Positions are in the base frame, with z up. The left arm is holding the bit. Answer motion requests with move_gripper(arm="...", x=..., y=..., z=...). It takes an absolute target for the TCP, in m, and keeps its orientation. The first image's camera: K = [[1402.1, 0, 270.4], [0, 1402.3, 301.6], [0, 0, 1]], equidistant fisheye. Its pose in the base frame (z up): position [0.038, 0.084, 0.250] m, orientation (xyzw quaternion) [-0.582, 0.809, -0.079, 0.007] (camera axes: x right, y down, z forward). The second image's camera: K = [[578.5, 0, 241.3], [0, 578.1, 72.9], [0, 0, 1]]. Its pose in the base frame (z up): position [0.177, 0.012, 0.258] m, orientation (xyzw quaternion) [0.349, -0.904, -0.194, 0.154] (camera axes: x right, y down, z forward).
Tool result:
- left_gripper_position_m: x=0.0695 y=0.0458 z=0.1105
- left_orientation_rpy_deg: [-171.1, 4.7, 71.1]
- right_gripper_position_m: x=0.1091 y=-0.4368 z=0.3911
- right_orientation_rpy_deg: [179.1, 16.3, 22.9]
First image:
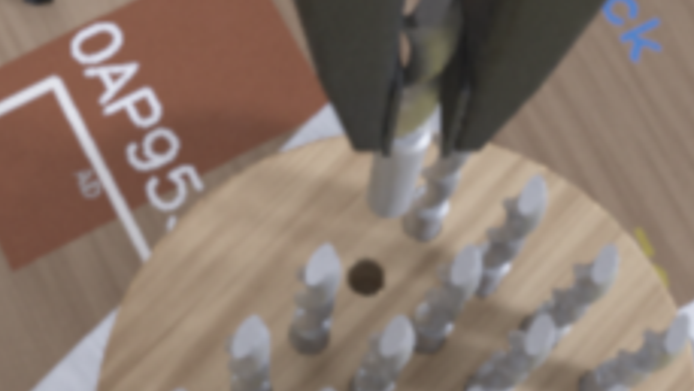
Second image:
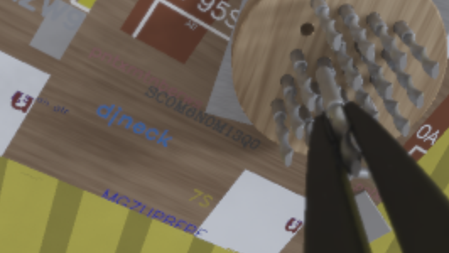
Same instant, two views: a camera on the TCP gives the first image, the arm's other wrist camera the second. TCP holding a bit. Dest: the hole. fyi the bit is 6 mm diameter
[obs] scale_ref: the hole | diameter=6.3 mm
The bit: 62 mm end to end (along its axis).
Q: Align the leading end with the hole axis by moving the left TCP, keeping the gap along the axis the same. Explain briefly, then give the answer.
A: Now at x=0.0695 y=0.0458 z=0.1105
Move by x=-0.0001 y=-0.0001 z=0.0000
x: 0.0695 - 0.0001 = 0.0694
y: 0.0458 - 0.0001 = 0.0457
z: 0.1105 + 0.0000 = 0.1105
Answer: move_gripper(arm="left", x=0.0694, y=0.0457, z=0.1105)
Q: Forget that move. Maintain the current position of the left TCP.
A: move_gripper(arm="left", x=0.0695, y=0.0458, z=0.1105)
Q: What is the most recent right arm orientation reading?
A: [179.1, 16.3, 22.9]
